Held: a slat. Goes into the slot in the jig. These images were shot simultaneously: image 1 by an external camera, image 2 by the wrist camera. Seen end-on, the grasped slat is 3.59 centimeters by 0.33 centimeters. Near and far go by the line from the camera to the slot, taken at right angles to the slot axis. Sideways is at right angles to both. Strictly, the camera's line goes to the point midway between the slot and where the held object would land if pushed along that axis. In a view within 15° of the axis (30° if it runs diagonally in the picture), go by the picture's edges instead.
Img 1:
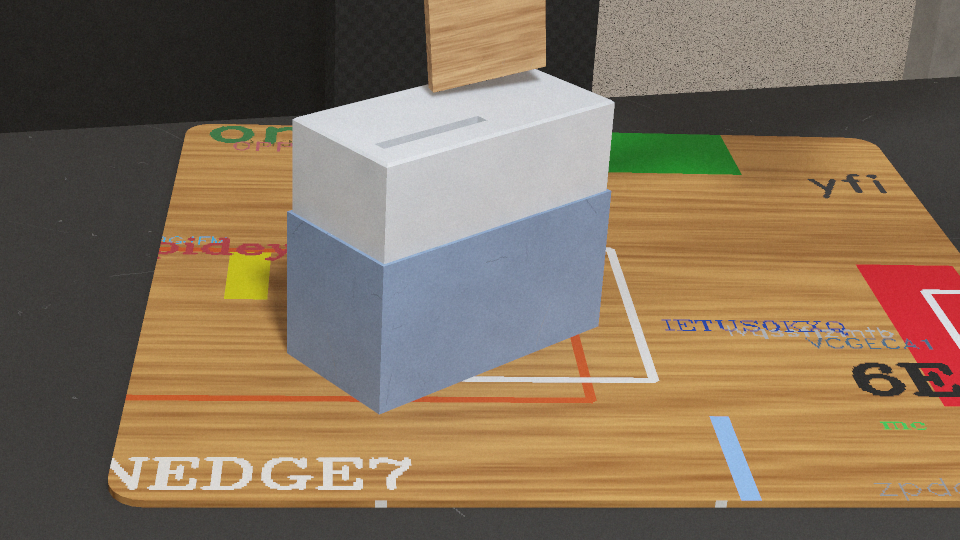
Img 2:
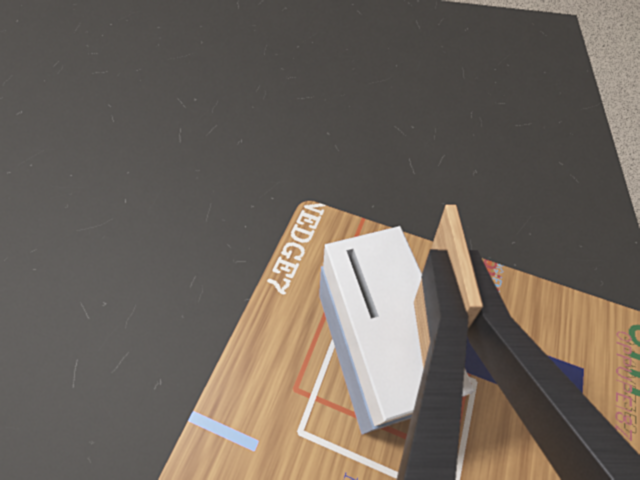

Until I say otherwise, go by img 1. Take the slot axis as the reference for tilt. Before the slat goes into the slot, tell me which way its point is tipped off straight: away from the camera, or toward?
Away
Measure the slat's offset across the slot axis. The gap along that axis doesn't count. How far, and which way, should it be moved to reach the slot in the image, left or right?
14.8 mm left
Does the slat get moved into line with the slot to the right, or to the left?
left
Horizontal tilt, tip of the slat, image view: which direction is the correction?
Left
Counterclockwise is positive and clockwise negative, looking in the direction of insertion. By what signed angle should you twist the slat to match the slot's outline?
+17°
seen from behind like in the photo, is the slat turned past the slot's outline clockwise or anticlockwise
clockwise
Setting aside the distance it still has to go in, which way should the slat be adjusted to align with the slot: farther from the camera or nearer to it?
Nearer
